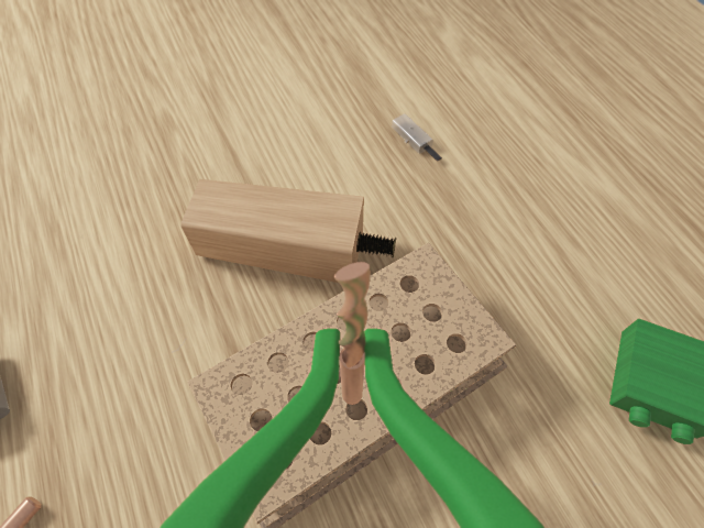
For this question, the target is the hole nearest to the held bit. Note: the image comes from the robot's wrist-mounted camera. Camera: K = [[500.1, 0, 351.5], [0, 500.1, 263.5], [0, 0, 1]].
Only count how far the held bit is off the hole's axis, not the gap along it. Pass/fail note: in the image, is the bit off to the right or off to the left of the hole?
Off to the left
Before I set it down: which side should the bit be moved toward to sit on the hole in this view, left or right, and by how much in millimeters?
Right, 1.6 millimeters
